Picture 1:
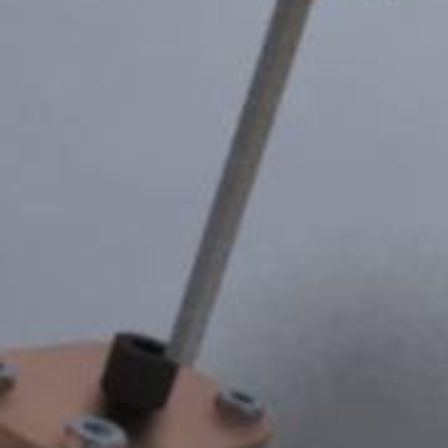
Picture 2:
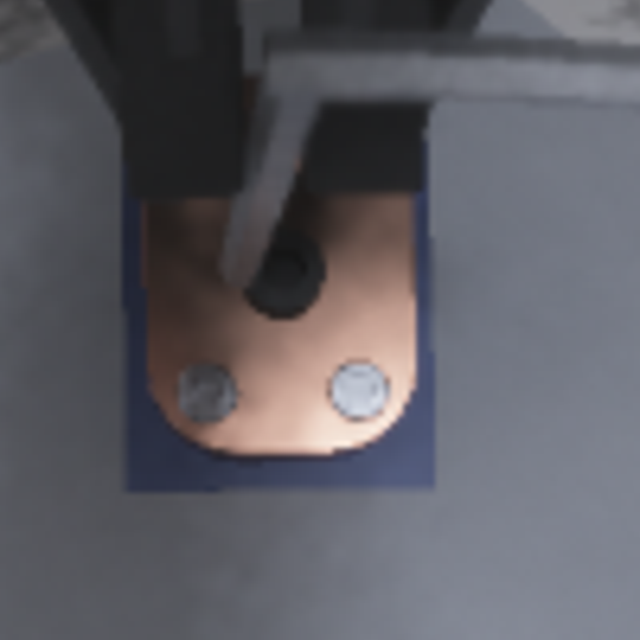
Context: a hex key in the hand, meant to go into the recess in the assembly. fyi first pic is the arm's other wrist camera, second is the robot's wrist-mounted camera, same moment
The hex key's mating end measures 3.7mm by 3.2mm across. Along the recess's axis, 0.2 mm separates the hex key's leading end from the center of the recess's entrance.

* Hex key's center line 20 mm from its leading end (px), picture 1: (240, 171)
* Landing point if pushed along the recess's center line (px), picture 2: (239, 269)
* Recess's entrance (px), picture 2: (284, 269)

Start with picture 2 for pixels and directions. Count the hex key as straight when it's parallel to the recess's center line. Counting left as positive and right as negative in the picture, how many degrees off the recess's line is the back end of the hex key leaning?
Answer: -3°

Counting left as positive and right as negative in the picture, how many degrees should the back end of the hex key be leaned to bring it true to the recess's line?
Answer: 3°
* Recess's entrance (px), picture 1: (148, 347)
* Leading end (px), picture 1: (179, 361)

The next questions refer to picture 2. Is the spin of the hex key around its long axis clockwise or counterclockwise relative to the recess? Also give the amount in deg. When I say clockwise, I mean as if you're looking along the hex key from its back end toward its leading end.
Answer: Hard to tell from this view: somewhere between 17° clockwise and 10° counterclockwise. I'd look again from closer, or from another side.
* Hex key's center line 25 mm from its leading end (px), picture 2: (256, 211)

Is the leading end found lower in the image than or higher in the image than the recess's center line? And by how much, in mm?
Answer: 0 mm

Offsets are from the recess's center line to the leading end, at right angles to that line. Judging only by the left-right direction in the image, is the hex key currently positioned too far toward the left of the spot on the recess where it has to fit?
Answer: Yes

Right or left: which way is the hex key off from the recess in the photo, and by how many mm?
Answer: Left, 4 mm
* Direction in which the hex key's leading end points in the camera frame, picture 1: [-0.33, 0.90, 0.28]
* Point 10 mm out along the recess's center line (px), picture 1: (178, 257)
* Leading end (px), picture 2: (239, 269)

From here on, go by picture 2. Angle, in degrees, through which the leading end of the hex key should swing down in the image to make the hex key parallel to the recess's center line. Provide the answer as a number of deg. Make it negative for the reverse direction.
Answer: 2
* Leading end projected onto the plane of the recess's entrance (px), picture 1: (178, 363)

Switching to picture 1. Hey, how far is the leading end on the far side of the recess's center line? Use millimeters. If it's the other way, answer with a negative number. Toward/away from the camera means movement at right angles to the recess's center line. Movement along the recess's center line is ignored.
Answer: -2
